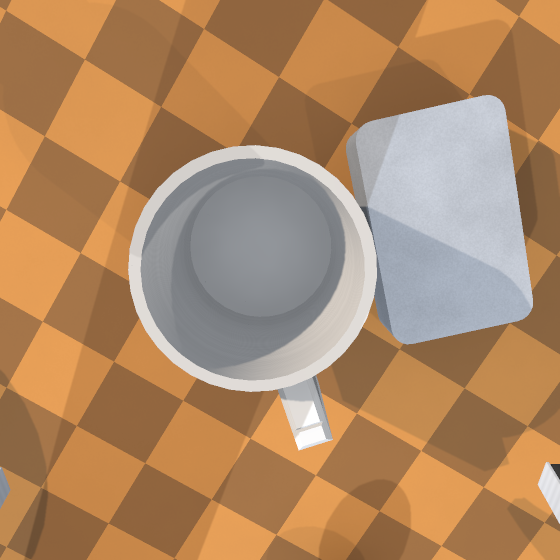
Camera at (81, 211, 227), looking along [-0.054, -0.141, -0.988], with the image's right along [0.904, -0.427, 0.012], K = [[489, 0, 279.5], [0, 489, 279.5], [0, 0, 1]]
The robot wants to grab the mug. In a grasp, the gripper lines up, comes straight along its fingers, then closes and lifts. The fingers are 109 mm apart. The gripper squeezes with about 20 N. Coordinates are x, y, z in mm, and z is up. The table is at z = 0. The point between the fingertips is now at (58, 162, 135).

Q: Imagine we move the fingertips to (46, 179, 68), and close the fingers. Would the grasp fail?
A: No
